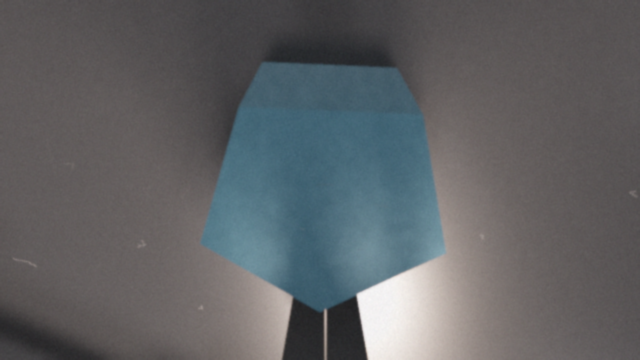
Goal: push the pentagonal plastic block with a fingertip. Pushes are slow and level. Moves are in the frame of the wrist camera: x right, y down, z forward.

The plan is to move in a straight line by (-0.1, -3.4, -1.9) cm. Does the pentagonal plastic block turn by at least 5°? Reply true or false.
false
